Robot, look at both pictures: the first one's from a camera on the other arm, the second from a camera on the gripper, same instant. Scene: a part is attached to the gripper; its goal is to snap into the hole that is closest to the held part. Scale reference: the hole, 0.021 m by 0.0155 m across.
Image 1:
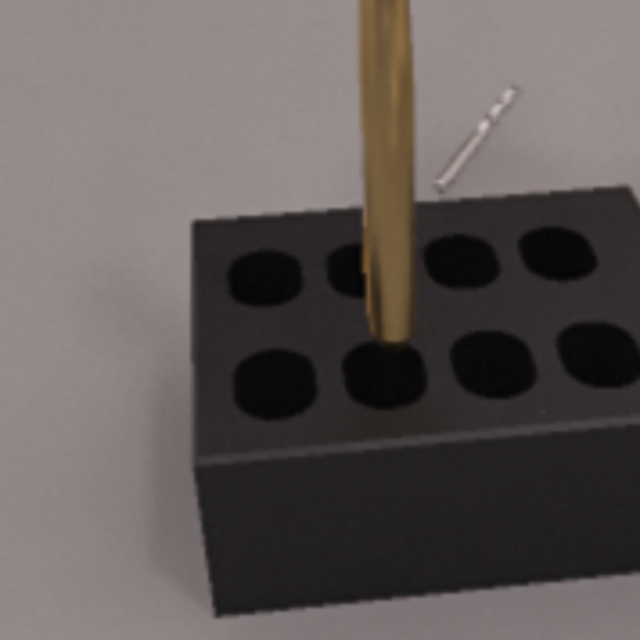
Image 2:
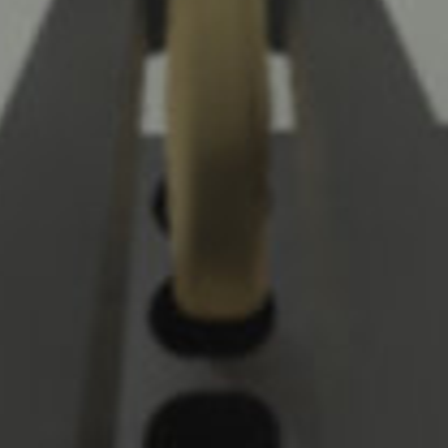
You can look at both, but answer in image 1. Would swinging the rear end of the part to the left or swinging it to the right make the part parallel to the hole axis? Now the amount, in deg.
0 degrees
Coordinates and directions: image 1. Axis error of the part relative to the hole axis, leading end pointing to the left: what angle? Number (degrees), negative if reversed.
0
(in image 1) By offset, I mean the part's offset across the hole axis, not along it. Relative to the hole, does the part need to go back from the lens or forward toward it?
Forward toward the lens, 1.9 mm.
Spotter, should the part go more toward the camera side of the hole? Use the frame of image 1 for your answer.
Yes
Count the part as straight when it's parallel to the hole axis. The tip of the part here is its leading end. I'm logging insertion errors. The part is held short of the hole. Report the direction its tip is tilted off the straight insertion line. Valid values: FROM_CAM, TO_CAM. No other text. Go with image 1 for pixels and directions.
TO_CAM
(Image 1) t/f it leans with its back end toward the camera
false
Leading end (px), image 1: [392, 337]
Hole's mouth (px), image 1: [384, 373]
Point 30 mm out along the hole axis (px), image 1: [381, 236]
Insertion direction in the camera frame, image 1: [0.02, 0.79, 0.61]
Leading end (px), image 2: [220, 302]
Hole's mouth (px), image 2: [212, 313]
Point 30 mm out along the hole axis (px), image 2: [200, 213]
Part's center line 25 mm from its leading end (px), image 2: [219, 217]
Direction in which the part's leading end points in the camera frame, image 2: [0.01, 0.71, 0.70]
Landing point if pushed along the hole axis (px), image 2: [222, 323]
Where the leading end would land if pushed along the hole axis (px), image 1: [393, 366]
